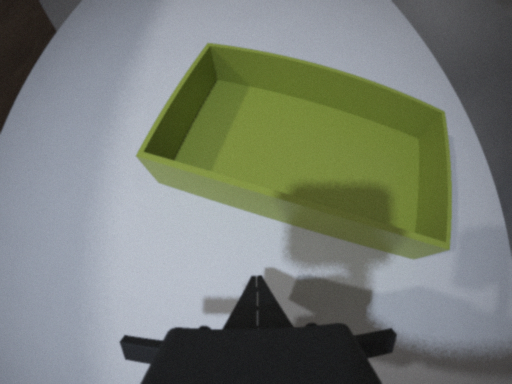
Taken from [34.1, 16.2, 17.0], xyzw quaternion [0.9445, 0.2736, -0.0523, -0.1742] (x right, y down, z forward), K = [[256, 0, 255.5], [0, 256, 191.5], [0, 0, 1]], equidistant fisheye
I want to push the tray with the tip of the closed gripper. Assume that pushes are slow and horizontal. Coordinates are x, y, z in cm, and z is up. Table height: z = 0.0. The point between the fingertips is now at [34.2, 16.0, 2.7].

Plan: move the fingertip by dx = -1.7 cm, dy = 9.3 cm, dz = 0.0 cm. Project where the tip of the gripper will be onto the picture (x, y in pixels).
[310, 148]

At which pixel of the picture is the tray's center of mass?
[310, 145]

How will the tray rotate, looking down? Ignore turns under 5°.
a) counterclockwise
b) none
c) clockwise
b

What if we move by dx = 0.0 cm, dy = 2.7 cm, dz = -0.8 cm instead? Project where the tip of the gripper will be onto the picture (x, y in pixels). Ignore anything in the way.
[281, 249]

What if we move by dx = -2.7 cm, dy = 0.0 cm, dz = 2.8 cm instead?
[207, 257]

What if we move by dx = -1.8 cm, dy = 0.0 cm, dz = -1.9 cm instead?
[233, 273]

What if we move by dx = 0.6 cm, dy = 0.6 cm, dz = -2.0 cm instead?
[269, 285]

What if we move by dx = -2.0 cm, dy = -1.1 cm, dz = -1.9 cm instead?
[220, 285]
